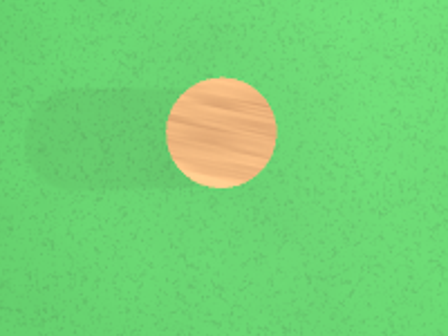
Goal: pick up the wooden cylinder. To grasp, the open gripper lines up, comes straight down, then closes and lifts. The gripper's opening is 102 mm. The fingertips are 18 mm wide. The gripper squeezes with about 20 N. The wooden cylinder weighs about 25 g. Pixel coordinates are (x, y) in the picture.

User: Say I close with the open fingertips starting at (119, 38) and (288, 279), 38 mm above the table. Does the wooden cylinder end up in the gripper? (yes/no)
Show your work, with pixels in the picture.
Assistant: Way in: clear.
Between the pads: nothing. They close 2 mm short of it.
Answer: no
